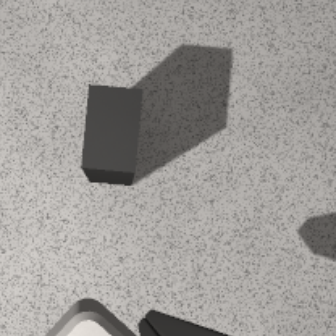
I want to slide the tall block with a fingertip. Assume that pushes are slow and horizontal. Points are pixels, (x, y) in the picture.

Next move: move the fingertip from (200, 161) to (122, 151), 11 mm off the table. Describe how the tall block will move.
It slides along with almost no turn.
